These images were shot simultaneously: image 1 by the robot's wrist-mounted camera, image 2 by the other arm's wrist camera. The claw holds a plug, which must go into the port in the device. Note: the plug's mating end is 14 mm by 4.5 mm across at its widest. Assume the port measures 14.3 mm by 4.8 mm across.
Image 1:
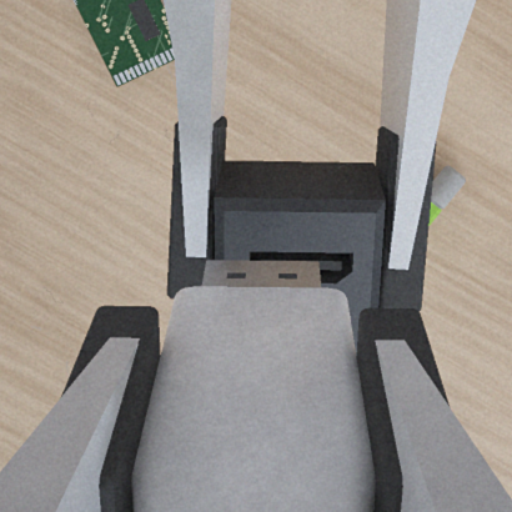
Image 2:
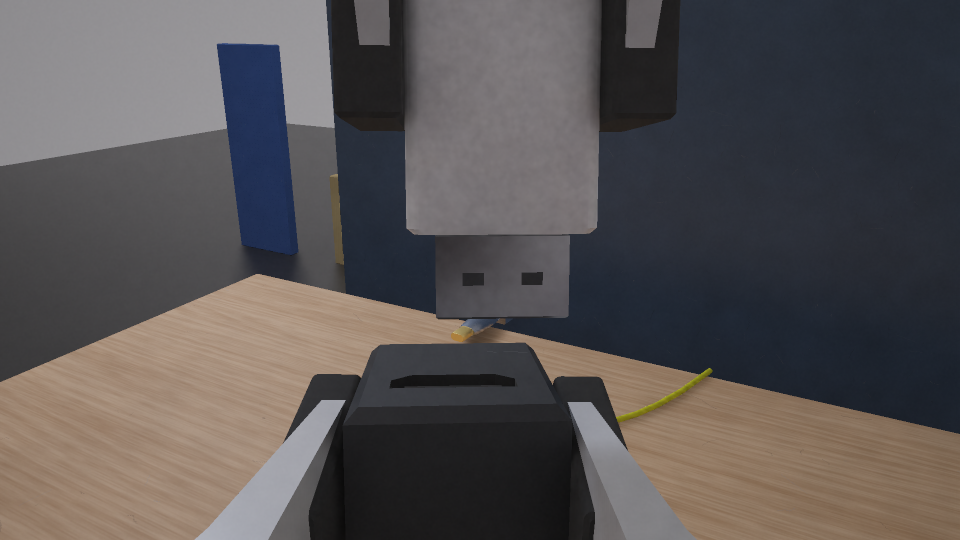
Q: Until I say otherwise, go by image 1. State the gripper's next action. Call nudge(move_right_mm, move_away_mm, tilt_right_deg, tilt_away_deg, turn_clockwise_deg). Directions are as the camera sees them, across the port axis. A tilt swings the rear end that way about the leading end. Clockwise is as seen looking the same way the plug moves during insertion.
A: nudge(5.0, 3.1, 0, 0, 0)
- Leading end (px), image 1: [262, 275]
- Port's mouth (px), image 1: [300, 267]
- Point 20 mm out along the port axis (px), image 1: [304, 347]
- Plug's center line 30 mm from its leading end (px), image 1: [256, 428]
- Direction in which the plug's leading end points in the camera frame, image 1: [-0.02, -0.35, 0.94]
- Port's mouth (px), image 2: [453, 380]
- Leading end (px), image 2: [500, 314]
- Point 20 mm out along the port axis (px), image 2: [453, 205]
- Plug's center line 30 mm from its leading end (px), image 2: [501, 27]
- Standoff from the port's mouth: 8 mm
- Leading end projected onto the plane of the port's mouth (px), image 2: [500, 388]
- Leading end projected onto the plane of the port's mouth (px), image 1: [263, 247]

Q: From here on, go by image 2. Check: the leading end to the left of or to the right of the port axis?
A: Right

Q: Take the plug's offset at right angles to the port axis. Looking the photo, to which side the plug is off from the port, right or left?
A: Right
